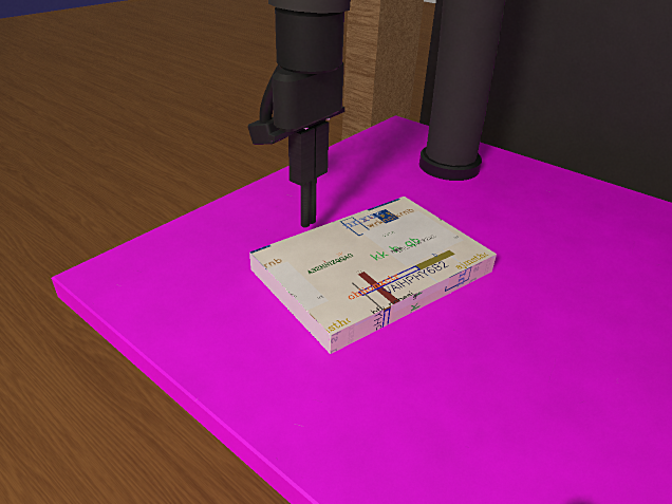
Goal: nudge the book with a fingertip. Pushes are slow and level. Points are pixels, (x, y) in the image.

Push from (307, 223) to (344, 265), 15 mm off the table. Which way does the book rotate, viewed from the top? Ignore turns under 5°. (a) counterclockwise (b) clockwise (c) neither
a
